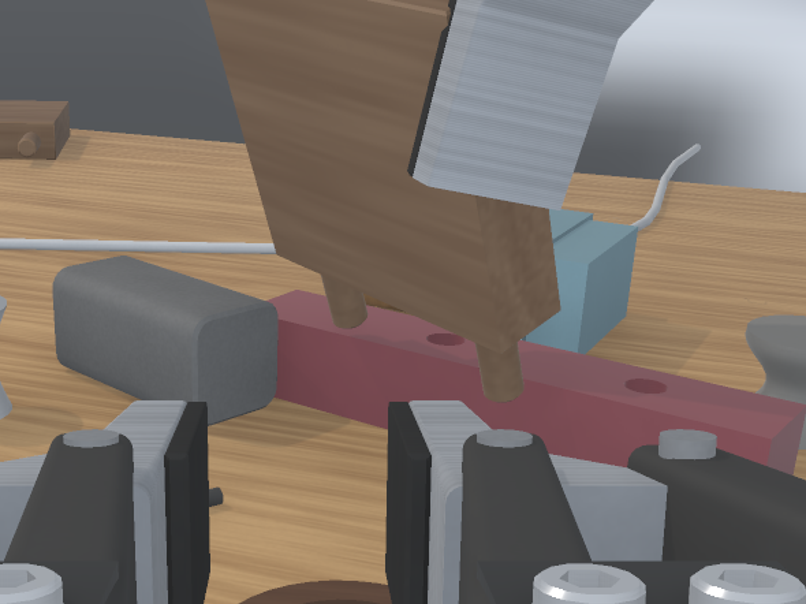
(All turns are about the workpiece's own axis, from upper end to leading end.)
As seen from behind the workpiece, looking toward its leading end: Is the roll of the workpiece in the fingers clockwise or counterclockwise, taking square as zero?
counterclockwise
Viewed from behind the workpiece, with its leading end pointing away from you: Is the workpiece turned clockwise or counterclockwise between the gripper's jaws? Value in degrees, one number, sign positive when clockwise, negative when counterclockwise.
-19
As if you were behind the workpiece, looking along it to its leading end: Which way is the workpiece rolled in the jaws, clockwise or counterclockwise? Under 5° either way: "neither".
counterclockwise
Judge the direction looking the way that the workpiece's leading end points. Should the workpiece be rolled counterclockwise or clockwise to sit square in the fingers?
clockwise
